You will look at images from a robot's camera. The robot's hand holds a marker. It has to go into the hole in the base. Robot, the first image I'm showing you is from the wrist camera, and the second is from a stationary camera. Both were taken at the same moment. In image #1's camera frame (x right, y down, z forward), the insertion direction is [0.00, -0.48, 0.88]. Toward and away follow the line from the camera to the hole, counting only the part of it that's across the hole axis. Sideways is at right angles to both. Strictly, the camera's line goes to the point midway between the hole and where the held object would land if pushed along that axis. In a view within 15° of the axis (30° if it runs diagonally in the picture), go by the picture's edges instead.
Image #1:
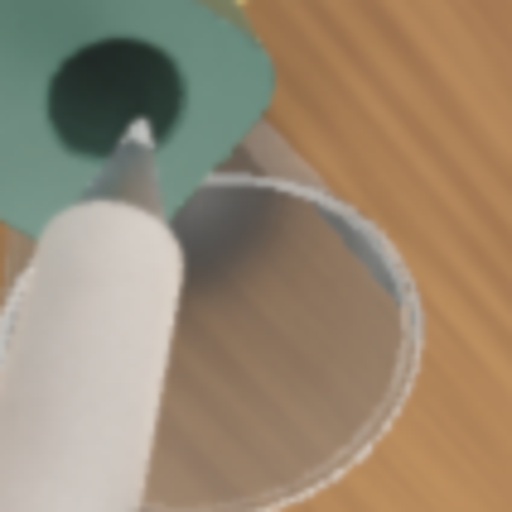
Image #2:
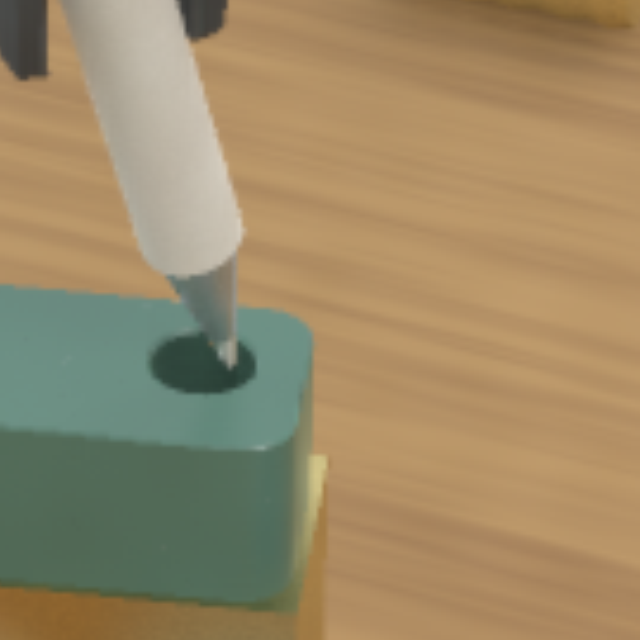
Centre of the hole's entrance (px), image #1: (115, 102)
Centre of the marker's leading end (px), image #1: (141, 125)
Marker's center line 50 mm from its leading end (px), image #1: (69, 427)
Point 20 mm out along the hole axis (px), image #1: (147, 192)
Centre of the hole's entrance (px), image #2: (203, 360)
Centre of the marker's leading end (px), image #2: (230, 362)
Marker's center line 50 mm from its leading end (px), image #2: (151, 106)
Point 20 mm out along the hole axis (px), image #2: (203, 240)
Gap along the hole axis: 0.4 mm
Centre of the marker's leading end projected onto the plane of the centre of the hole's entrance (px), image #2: (230, 365)
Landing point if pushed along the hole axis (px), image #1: (140, 123)

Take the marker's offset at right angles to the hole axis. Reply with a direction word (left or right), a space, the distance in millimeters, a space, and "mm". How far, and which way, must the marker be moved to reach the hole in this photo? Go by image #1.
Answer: left 1.7 mm

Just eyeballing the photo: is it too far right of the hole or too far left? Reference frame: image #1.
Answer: It's too far right.

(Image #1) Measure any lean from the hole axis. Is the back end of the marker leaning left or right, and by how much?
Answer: Left, 17°

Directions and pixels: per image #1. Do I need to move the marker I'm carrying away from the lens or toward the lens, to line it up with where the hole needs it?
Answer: I need to move it toward the lens.

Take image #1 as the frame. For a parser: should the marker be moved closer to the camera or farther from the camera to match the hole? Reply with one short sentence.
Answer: It should be moved closer to the camera.
